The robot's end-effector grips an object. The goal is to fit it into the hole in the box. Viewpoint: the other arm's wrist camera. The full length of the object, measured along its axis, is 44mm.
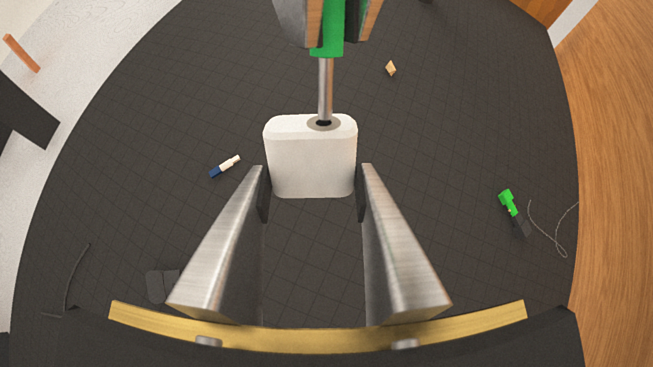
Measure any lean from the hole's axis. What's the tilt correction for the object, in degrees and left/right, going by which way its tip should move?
2° right
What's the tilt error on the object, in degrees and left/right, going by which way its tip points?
2° left
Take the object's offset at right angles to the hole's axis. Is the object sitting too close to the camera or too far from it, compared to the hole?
Too far
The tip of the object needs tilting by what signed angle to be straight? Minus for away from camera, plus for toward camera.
-6°
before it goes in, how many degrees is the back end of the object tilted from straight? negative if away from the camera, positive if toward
-6°
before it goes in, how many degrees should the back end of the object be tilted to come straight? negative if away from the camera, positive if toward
+6°
